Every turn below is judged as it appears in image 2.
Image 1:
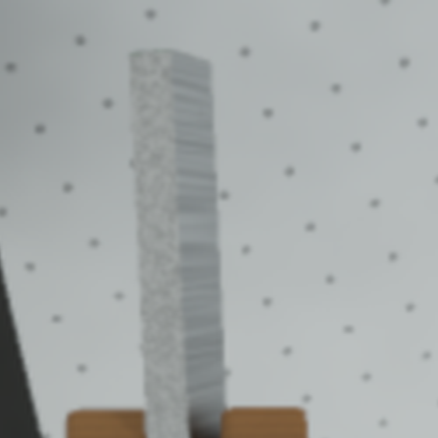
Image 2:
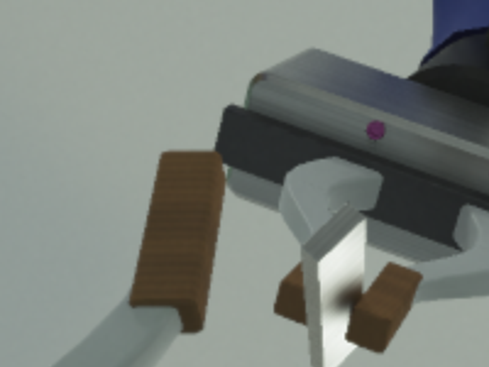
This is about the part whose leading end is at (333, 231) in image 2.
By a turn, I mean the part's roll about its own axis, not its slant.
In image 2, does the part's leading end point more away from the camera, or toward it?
toward

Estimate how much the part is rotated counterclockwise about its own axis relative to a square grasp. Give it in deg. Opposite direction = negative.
-21
